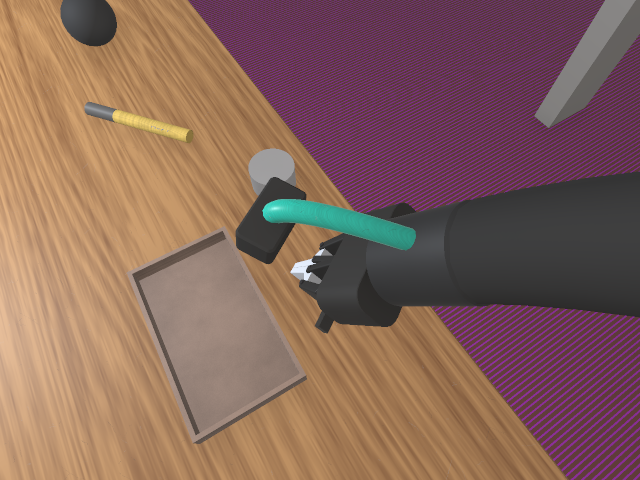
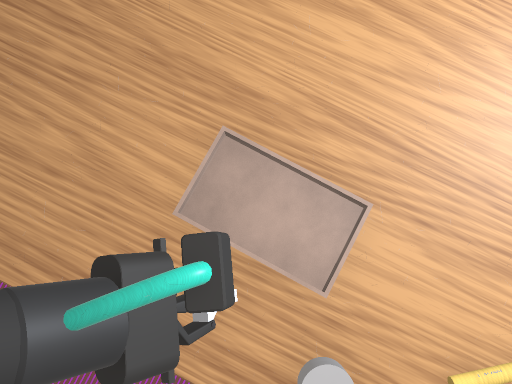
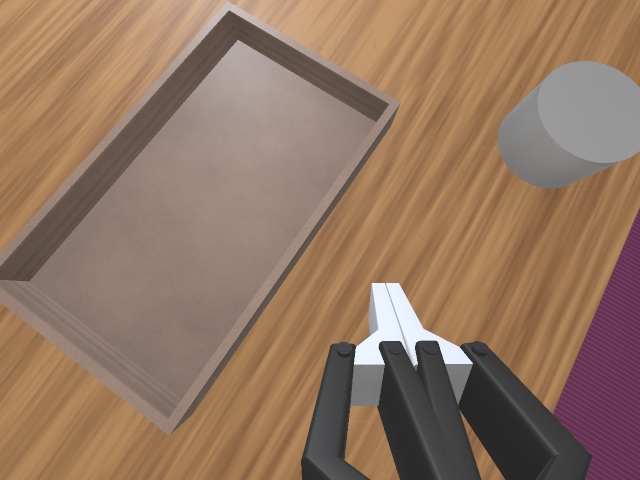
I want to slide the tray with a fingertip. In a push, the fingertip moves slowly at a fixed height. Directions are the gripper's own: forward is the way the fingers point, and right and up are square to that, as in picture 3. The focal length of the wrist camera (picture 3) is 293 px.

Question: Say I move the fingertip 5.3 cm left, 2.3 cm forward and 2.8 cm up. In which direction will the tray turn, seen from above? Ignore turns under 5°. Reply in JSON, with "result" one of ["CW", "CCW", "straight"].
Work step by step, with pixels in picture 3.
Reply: The push goes from [383, 301] to [261, 220].
In picture 3, it goes mostly left.
The center of mass is at [214, 196]. Projected to the push's height, it's at [207, 190].
The push's line passes through the center of mass.
Pushing left, through the center of mass, slides it with almost no turn.
Answer: {"result": "straight"}
